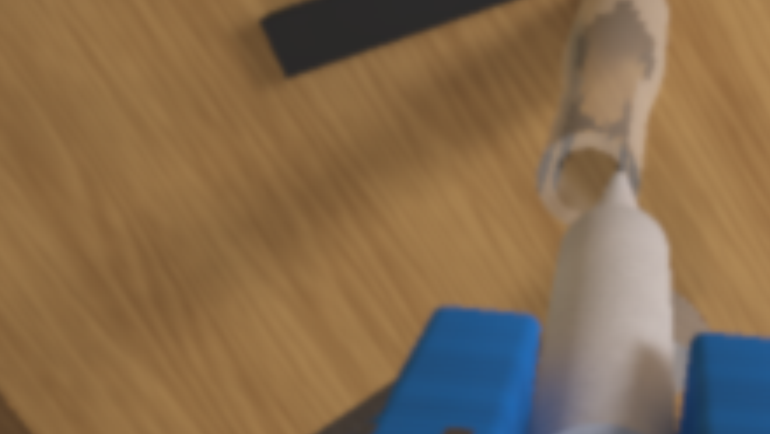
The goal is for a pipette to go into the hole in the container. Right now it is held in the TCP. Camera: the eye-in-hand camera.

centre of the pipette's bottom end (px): [619, 178]
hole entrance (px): [588, 180]
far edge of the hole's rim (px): [582, 213]
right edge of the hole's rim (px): [623, 186]
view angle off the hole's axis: 23°
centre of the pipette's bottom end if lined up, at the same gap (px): [587, 184]
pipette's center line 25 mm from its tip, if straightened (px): [608, 247]
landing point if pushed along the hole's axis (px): [619, 174]

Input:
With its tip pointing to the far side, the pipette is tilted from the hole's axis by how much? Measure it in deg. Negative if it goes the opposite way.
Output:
4

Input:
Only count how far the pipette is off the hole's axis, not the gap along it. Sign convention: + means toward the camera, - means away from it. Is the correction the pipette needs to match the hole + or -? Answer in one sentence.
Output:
The correction is -.

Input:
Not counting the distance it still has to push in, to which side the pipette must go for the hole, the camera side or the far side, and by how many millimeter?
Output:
To the far side, 2 mm.
